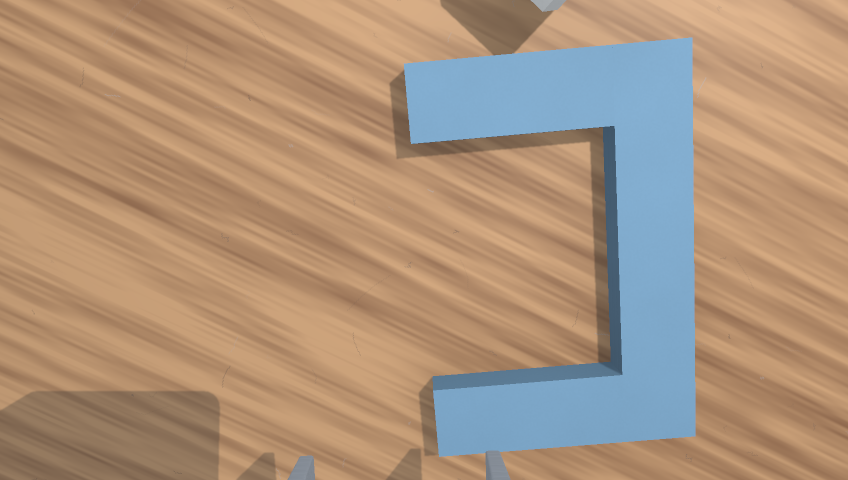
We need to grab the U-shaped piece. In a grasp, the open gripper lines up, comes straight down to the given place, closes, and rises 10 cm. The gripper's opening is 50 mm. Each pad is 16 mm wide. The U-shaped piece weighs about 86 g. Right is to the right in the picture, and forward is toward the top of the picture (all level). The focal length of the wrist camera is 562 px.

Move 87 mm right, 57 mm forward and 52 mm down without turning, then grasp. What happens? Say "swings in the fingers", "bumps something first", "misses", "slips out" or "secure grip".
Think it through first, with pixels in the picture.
Open fingertips: [572, 256] and [708, 251]
Their height above the table: 4 mm
Way in: clear.
The fingers overlap it by 9 mm from their tips.
Width at the pads: 26 mm
Once gripped, the pads press on it head-on.
Weight: about 86 g
Center of mass: [583, 254], 24 mm horizontally from the middle of where it's gripped
The pads can hold that.
Answer: secure grip

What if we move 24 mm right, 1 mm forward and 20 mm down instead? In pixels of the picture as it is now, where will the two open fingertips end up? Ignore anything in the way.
[399, 441] and [552, 437]

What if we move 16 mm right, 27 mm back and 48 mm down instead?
[382, 472] and [511, 468]
